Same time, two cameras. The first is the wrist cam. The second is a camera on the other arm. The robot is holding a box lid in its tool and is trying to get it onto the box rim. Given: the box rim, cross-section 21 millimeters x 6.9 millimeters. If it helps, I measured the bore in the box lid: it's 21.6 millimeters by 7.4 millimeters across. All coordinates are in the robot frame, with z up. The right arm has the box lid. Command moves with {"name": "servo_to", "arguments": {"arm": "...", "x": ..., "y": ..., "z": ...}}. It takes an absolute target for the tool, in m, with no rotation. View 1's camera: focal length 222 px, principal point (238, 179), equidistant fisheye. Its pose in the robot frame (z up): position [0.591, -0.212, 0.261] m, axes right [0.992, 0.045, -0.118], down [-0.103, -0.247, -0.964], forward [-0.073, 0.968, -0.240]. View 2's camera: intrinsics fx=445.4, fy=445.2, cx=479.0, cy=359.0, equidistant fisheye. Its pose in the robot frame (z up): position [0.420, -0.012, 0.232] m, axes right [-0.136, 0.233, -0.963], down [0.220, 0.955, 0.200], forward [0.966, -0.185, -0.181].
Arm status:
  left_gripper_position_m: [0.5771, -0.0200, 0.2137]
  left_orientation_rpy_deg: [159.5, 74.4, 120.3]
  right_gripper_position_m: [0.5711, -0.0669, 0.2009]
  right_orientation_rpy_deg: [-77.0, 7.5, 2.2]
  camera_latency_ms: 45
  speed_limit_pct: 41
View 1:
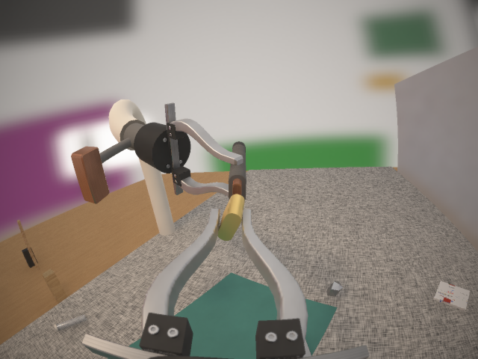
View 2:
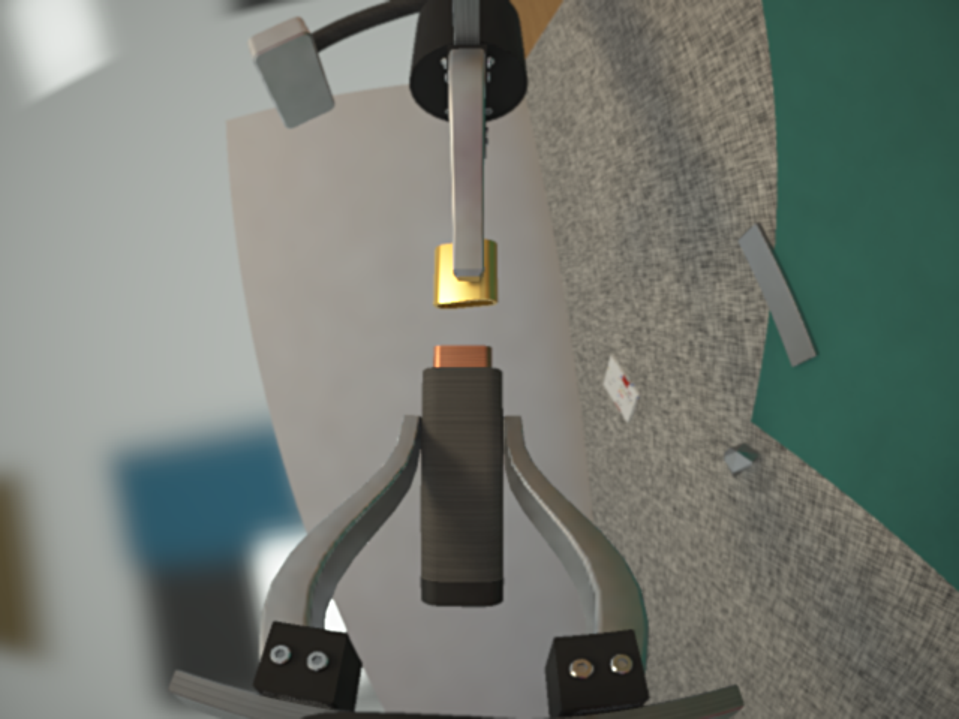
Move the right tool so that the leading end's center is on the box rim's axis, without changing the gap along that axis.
{"name": "servo_to", "arguments": {"arm": "right", "x": 0.5732, "y": -0.0670, "z": 0.2014}}
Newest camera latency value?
45 ms
